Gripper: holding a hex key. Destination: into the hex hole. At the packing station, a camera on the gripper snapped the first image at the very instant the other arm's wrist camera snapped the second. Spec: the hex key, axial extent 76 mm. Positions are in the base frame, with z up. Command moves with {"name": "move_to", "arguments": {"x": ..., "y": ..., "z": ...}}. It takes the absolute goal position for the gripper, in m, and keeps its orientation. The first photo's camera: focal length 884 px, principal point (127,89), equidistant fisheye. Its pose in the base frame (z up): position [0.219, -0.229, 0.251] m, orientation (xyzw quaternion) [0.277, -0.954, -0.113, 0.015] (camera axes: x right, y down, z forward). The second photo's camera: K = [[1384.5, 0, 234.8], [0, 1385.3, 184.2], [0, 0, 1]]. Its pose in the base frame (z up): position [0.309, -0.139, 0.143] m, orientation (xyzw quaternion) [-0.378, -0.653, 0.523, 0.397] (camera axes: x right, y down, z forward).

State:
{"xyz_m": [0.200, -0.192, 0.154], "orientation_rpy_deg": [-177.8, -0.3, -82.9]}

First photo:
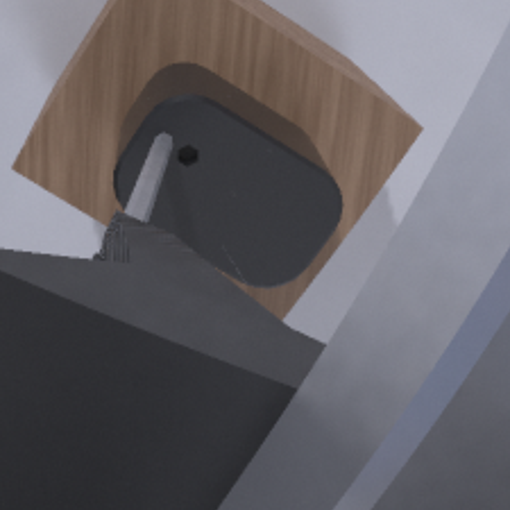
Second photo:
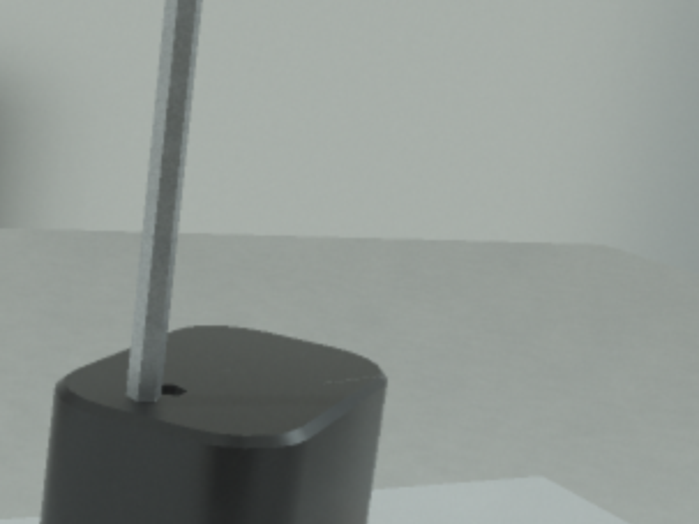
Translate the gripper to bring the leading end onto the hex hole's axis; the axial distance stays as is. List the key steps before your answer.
Now at [0.200, -0.192, 0.154]
Move by [-0.005, 0.000, 0.000]
x: 0.200 - 0.005 = 0.195
y: -0.192 + 0.000 = -0.192
z: 0.154 + 0.000 = 0.154
Final answer: {"name": "move_to", "arguments": {"x": 0.195, "y": -0.192, "z": 0.154}}
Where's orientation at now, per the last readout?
[-177.8, -0.3, -82.9]
